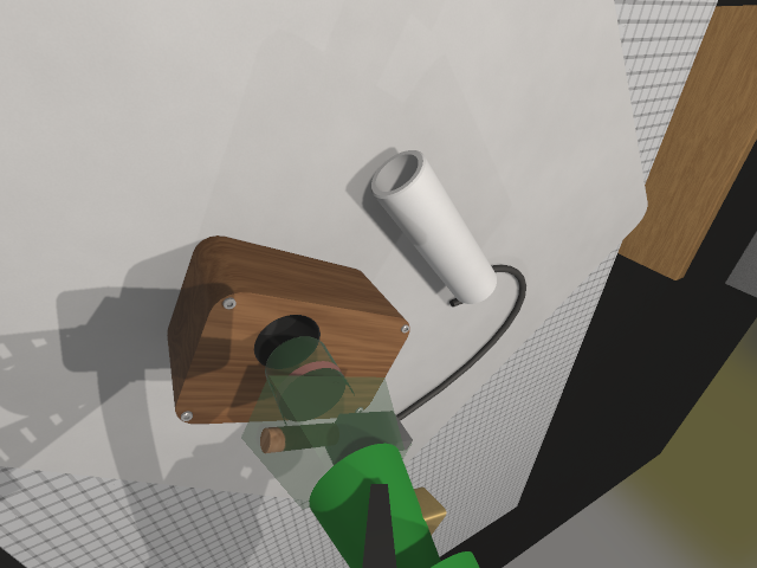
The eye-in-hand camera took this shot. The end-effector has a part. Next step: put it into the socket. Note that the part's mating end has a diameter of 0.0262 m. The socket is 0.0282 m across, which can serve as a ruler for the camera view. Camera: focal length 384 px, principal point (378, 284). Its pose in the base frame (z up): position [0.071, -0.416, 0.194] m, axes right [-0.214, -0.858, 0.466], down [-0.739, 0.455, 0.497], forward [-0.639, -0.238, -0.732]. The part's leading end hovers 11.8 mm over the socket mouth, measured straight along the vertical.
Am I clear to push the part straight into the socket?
Yes. It's lined up and straight, so slide it straight in.
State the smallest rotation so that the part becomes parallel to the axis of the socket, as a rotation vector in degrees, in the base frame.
[-1, 1, 0]
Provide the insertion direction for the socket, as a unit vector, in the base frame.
[0.00, 0.00, -1.00]
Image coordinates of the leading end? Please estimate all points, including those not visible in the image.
(296, 361)
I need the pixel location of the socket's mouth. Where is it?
(288, 342)
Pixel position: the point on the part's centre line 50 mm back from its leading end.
(348, 463)
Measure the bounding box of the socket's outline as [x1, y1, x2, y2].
[255, 315, 319, 368]
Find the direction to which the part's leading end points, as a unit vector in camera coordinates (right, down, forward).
[-0.48, -0.50, 0.72]
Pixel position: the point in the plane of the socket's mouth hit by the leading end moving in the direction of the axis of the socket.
(287, 343)
